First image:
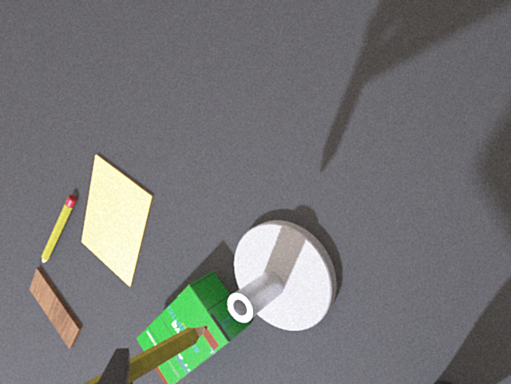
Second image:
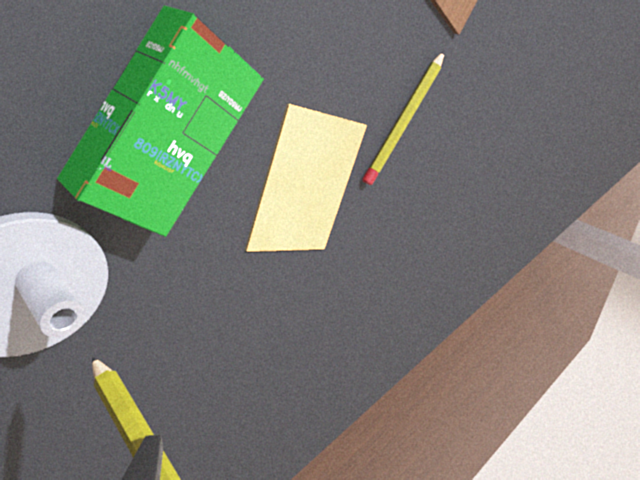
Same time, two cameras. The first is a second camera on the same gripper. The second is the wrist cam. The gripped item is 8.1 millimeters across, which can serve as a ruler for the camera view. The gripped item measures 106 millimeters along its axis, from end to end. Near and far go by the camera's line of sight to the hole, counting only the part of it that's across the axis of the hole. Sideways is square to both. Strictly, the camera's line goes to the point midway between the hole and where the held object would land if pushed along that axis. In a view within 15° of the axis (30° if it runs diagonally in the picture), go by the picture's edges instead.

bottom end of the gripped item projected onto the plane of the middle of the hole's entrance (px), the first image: [237, 304]
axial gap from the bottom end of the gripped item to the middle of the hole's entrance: 25 mm
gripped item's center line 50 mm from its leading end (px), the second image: [156, 468]
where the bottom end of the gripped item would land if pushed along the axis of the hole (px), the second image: [68, 320]
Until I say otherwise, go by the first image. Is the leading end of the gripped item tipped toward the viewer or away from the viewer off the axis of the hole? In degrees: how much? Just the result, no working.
away, 6 deg
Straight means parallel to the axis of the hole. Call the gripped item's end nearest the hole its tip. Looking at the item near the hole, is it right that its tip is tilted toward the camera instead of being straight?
No
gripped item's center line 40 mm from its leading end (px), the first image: [143, 363]
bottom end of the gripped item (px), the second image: [92, 357]
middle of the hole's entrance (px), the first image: [239, 307]
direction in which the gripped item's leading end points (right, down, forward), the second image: [-0.64, -0.54, 0.55]
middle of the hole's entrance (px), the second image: [63, 319]
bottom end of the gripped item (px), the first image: [206, 326]
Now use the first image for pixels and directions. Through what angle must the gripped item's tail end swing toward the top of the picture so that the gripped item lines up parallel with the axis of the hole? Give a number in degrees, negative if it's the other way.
-4
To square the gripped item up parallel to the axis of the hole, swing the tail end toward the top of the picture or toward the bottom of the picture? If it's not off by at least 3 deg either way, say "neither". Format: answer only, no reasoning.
down
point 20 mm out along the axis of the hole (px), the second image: [82, 348]
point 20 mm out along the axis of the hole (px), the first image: [216, 325]
